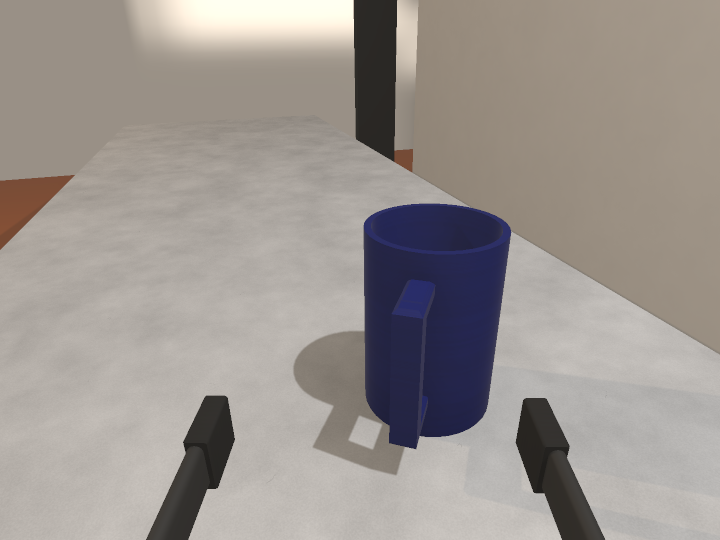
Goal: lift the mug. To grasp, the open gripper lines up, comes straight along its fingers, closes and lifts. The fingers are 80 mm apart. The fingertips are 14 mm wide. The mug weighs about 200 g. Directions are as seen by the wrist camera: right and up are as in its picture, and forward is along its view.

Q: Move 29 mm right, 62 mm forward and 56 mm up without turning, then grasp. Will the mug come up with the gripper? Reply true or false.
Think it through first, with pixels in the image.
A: Open fingertips: [341, 236] and [537, 235]
Their height above the table: 105 mm
Way in: clear.
The fingers overlap it by 5 mm from their tips.
They only catch its edge, so the first finger pushes it aside.
Answer: false

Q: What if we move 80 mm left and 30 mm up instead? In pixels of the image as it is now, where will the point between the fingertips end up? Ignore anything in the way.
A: [86, 312]

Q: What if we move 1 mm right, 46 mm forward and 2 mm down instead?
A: [372, 385]

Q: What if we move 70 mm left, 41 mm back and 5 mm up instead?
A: [16, 461]

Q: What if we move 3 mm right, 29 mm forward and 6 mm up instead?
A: [379, 375]
